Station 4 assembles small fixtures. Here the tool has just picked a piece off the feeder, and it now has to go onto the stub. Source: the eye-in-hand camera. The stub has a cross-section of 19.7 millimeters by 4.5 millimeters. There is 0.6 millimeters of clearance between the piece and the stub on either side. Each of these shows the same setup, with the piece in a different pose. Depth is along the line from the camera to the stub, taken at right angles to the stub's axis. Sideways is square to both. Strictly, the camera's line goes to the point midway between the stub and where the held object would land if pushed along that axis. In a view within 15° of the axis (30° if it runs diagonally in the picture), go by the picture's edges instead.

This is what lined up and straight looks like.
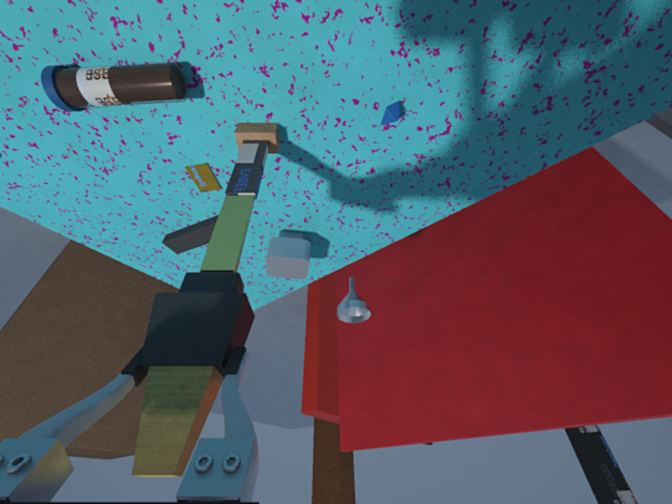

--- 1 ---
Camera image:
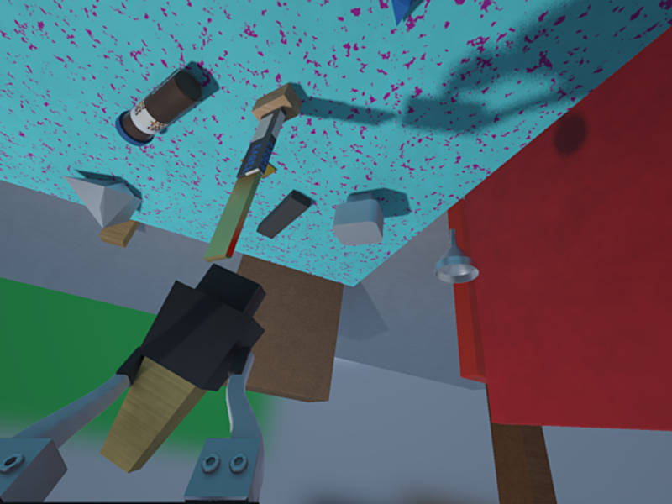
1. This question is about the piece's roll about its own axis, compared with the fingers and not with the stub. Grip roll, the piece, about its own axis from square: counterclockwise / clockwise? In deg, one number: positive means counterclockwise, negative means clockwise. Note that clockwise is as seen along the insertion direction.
2
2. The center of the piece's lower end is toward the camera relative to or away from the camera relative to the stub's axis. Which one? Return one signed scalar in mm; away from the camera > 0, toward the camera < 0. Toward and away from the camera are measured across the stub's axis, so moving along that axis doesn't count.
-18.1
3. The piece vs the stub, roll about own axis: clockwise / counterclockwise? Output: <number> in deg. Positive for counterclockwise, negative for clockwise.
-29
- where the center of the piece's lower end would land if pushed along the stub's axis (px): (248, 255)

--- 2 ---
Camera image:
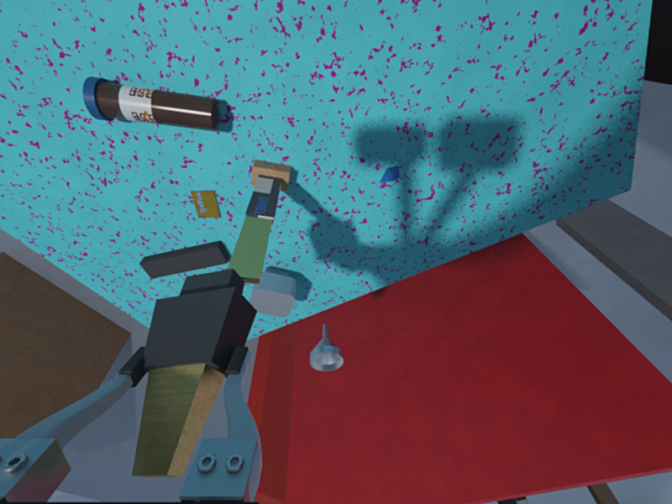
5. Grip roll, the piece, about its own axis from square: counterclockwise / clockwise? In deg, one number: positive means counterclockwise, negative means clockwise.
15
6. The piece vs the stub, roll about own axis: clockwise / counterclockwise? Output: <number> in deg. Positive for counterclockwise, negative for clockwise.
26
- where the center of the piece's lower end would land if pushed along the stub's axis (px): (217, 274)

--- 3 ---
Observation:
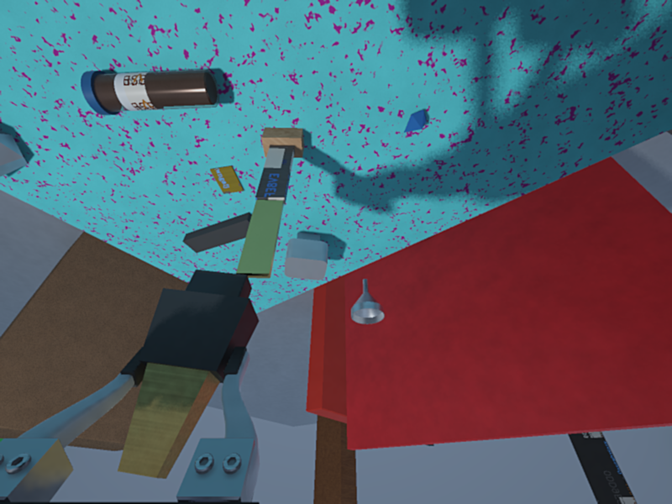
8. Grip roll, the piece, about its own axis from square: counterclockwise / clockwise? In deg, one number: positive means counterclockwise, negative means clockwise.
0
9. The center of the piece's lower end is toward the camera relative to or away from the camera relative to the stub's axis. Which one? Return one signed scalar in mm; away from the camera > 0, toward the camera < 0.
-2.7
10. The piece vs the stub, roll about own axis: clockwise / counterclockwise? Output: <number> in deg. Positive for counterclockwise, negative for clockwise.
0
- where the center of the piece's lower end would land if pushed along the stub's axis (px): (227, 268)

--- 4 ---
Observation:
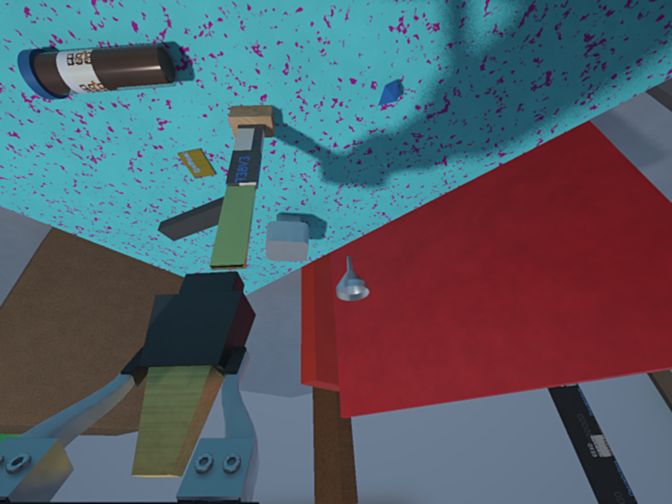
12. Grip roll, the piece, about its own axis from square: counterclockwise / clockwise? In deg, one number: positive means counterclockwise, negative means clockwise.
5
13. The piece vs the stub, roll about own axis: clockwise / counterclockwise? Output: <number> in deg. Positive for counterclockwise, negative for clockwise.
5
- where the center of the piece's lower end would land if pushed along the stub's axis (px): (218, 268)

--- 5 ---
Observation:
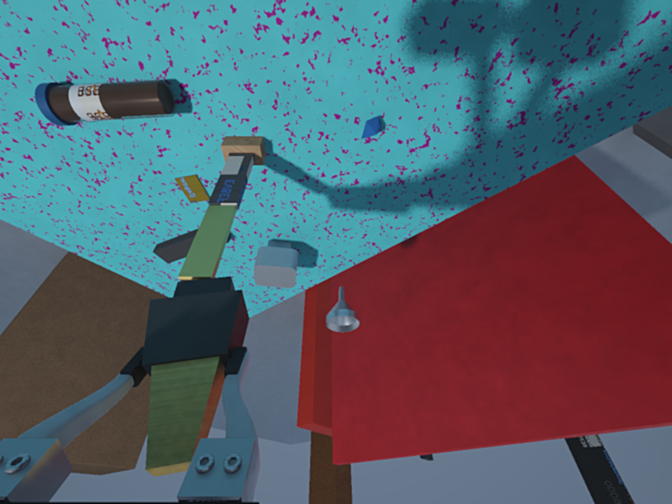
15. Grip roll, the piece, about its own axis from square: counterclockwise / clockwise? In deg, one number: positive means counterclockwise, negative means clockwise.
-1
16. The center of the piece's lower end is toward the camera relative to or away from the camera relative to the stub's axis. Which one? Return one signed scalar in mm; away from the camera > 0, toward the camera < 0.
-4.5
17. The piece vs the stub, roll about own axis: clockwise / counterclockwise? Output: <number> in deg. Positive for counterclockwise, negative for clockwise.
-1
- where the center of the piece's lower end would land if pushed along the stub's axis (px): (210, 279)
